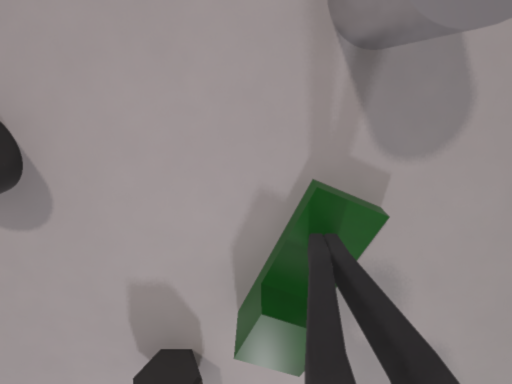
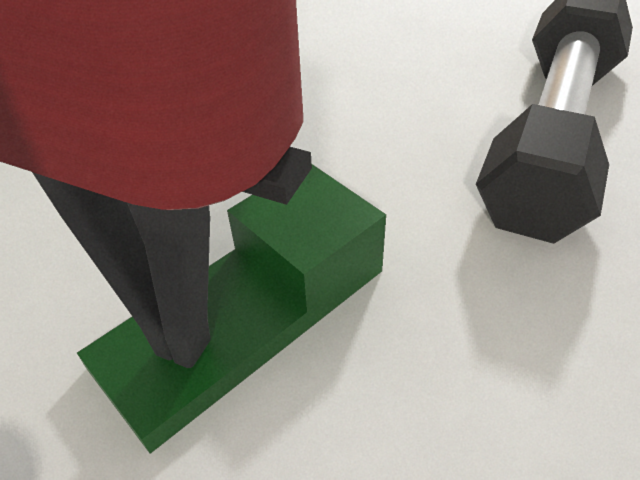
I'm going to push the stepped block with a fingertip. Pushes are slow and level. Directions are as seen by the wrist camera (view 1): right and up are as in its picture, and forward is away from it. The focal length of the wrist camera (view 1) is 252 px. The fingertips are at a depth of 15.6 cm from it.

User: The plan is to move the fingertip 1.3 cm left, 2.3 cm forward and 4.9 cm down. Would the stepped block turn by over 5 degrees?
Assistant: No.

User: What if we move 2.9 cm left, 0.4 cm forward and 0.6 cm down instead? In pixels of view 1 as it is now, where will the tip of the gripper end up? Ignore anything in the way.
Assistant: [274, 252]

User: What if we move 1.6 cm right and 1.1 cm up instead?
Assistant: [348, 226]

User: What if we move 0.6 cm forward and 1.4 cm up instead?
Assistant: [319, 221]
